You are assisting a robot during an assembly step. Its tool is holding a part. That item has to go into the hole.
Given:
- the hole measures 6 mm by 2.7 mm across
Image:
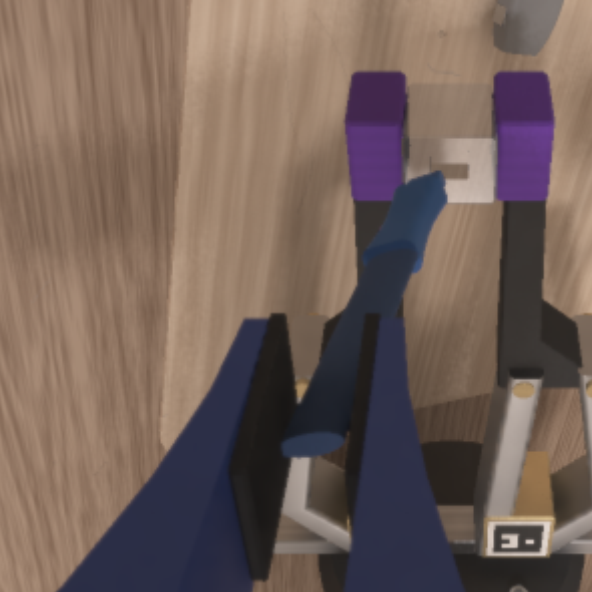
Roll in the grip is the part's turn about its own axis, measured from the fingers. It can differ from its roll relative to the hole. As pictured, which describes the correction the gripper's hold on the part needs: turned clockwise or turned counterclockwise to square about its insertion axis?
It needs to be turned clockwise.

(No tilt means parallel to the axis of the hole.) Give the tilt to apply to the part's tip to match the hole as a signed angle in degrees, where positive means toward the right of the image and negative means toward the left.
-10°

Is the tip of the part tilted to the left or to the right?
The tip is tilted to the right.

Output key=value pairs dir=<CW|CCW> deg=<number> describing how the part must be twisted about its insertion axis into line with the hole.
dir=CW deg=22

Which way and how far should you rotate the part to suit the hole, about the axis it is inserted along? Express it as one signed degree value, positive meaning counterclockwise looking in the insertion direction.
-22°

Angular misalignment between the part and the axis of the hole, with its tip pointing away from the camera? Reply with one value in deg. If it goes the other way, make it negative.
-1

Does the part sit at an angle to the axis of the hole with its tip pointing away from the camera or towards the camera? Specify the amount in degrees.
1 degree towards

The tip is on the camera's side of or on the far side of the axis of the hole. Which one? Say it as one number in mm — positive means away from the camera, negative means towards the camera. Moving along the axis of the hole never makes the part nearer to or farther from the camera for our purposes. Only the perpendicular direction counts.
0.4

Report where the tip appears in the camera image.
(427, 181)

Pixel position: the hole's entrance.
(449, 171)

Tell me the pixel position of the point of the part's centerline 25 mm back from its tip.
(392, 261)

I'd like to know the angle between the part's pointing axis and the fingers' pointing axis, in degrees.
10

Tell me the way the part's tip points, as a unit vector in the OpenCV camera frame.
[0.17, -0.59, 0.79]

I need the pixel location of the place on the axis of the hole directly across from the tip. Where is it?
(449, 179)

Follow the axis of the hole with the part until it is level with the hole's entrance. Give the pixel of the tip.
(427, 173)

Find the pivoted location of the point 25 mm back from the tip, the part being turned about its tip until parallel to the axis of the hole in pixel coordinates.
(423, 260)
